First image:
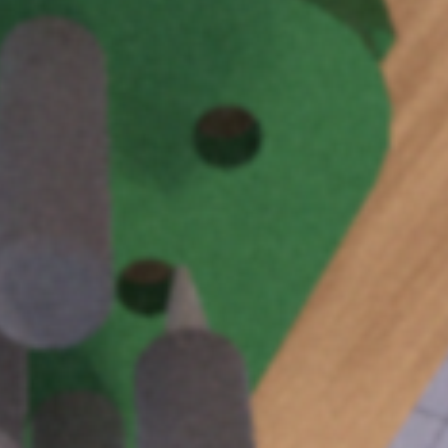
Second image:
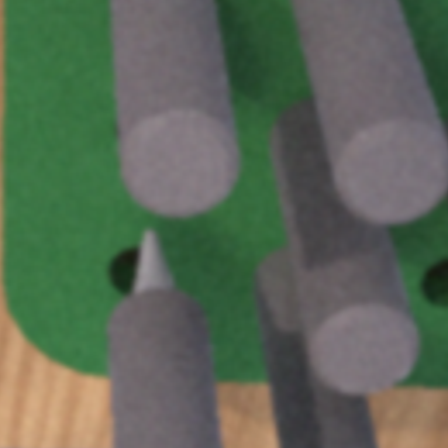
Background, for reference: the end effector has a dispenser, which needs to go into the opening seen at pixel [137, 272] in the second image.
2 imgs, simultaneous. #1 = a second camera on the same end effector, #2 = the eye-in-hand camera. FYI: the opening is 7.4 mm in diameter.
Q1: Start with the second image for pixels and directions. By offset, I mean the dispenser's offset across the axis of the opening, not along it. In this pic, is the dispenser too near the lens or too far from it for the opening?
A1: Too near
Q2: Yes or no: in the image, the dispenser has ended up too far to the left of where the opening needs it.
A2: No
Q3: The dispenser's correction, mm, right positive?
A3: -1.9 mm
